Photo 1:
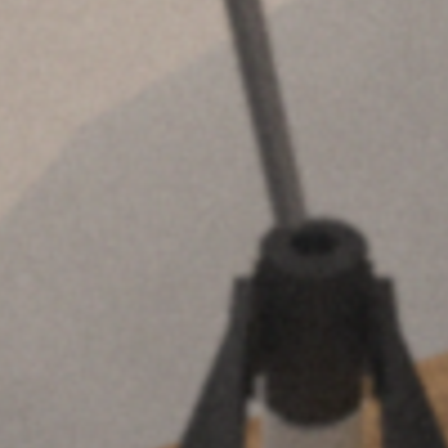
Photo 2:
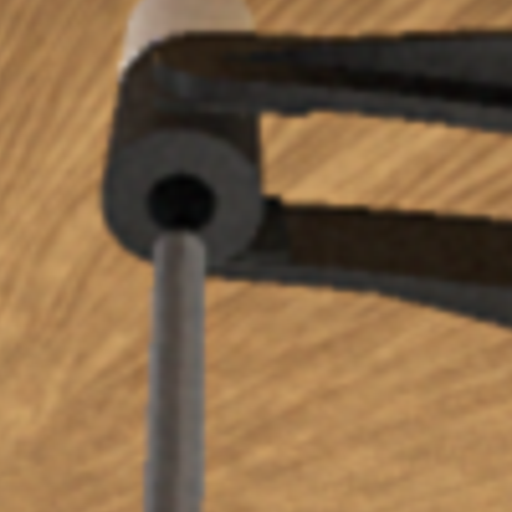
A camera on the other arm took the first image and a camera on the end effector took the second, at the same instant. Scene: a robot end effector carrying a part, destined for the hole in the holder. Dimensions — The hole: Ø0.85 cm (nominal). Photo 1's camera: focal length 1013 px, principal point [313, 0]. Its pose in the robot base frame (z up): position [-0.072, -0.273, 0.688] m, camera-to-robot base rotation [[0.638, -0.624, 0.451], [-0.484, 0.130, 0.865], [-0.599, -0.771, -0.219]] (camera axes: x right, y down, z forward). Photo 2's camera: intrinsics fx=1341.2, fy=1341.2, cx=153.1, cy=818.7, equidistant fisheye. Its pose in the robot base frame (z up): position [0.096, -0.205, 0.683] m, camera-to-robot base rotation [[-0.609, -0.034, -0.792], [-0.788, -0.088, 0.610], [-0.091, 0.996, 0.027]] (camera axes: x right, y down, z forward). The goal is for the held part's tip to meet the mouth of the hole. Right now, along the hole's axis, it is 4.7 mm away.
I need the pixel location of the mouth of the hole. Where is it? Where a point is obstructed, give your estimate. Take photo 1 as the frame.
[313, 243]

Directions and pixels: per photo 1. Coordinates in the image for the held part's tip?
[291, 219]

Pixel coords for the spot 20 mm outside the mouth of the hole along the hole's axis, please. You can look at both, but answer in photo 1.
[313, 139]

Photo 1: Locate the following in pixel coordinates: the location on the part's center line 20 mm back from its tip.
[268, 117]

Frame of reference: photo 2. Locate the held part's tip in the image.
[179, 251]

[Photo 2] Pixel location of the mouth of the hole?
[181, 203]

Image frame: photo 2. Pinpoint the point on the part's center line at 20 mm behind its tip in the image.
[176, 373]

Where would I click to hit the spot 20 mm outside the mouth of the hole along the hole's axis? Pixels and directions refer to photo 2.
[176, 292]

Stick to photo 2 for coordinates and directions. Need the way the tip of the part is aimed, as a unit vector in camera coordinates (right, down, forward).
[0.03, -0.91, 0.42]

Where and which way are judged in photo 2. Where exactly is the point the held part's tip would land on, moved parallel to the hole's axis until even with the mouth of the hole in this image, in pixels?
[180, 232]

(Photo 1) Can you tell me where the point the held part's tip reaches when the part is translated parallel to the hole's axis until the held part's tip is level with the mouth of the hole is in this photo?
[291, 243]

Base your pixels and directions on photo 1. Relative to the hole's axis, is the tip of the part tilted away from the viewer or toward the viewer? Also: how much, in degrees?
1 deg away

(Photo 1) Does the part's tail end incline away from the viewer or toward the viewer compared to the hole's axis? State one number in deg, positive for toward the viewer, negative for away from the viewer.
1

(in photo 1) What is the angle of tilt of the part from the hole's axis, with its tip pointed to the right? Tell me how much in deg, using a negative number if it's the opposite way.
11

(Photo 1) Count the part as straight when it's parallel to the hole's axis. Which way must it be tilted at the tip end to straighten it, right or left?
left
